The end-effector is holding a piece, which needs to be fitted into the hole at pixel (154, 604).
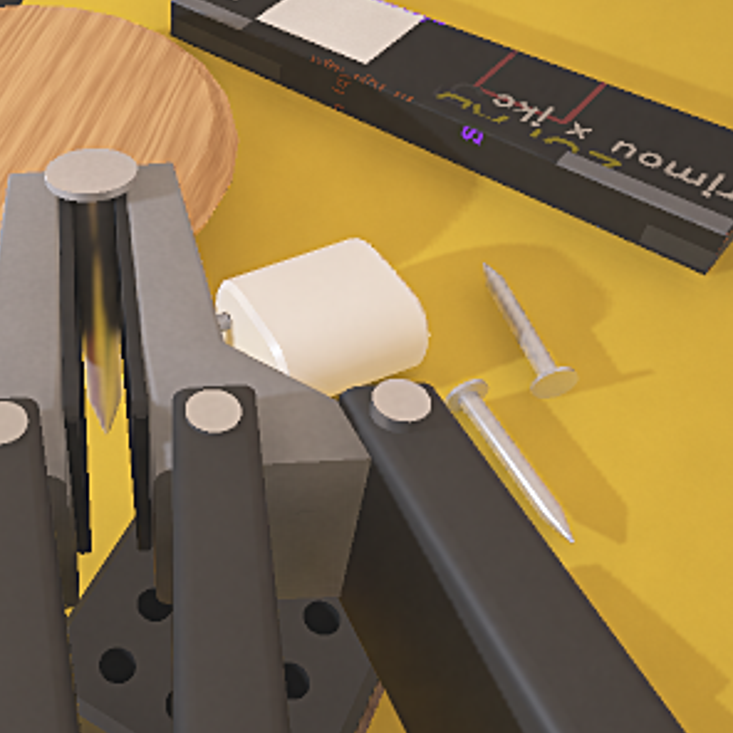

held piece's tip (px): (107, 432)
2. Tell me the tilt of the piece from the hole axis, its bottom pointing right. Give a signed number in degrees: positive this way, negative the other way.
0
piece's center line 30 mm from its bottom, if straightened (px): (96, 274)
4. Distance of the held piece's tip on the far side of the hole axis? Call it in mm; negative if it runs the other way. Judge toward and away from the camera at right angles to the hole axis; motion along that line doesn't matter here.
-6.8
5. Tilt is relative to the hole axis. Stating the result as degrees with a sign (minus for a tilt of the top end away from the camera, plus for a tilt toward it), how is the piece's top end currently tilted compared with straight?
-11°
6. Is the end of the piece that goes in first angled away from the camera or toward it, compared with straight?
toward
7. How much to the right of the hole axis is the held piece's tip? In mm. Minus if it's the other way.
-6.2
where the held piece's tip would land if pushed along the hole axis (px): (121, 641)
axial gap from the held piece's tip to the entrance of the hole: 64.1 mm
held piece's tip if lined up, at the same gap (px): (151, 389)
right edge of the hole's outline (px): (172, 604)
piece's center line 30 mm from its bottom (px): (95, 242)
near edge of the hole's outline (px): (155, 621)
